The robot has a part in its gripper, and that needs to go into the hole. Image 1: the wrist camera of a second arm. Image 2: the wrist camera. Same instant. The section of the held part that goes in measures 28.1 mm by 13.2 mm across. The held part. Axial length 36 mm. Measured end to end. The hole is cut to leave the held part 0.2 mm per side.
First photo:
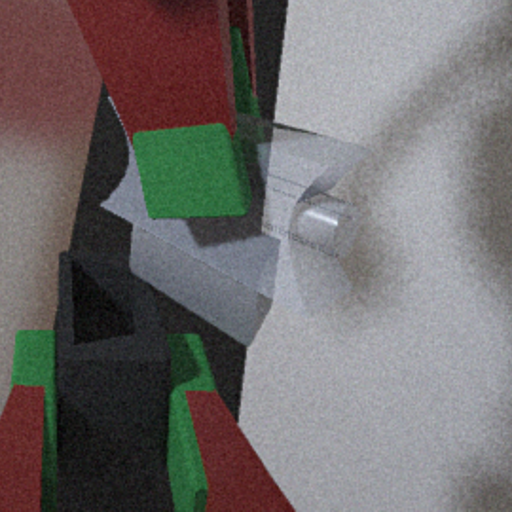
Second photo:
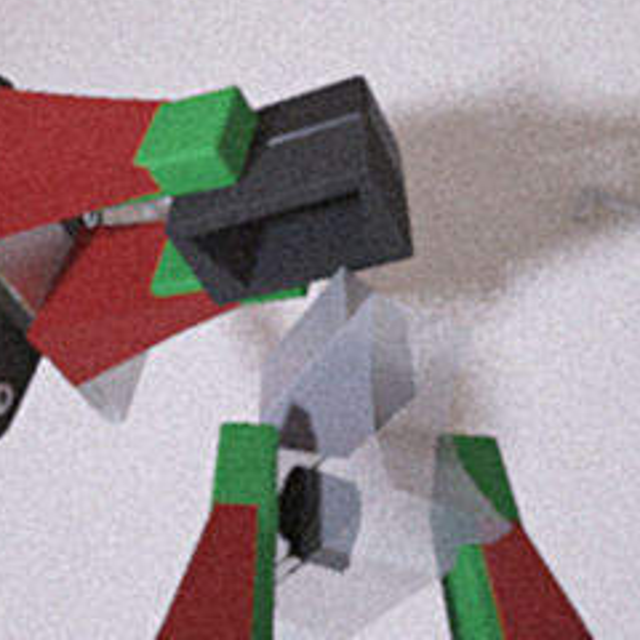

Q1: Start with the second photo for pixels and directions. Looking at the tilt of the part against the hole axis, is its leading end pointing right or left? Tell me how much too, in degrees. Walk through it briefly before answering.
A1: Leading end at [336, 326]
30 mm back along its center line: [345, 536]
If it were straight, that would be at [340, 531]
The difference has a component of 5.4 px right
At about 7.96 px/mm, that's 5.4 / 7.96 = 0.7 mm
Its rear end leans asin(0.7 / 30) = 1° that way, so its leading end points left
Answer: 1° left

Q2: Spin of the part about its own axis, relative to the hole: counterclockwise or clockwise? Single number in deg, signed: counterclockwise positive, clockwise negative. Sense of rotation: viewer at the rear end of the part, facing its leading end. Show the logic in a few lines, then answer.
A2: Across its leading end, its midline runs from [301, 314] to [370, 339]
Matched to the hole, that would run from [321, 303] to [351, 349]
So it's rolled about 39° counterclockwise
Answer: 39

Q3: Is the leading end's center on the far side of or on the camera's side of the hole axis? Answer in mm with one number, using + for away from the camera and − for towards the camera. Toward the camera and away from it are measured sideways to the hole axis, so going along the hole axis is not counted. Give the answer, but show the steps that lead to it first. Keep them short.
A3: The second photo: leading end at [336, 326], hole at [287, 244]
The first photo: leading end at [205, 295], hole at [106, 296]
Let g be the gap along the axis, d the offset away from the second photo's camera, and s the offset to the right in the second photo
s ≈ 7.7 mm
In the second photo it looks 12.0 mm out along the axis: 0.74 g + 0.68 d - 0.03 s = 12.0
In the first photo it looks 19.0 mm across the axis (right is positive): 0.95 d + 0.31 s = 19.0
Solving: g = 0.5 mm, d = 17.5 mm
Answer: 17.5

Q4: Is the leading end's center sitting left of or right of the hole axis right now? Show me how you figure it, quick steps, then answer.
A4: Leading end at [336, 326], hole at [287, 244]
Gap along the axis ≈ 0.6 mm
Pushed straight in, it lands at [336, 323]
Its miss has a component of 49.7 px right
Scale that way ≈ 6.44 px/mm
Offset = 49.7 / 6.44 = 7.7 mm
Answer: right

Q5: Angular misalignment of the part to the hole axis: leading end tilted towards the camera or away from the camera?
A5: towards
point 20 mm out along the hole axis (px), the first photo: [109, 200]
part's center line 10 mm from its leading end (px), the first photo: [210, 248]
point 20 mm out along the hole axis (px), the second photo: [281, 364]
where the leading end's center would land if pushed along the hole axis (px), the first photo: [205, 298]

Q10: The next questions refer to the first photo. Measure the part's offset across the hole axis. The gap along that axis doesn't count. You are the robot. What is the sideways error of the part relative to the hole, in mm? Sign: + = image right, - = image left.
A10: +18.7 mm

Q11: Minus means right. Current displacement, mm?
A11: -18.7 mm
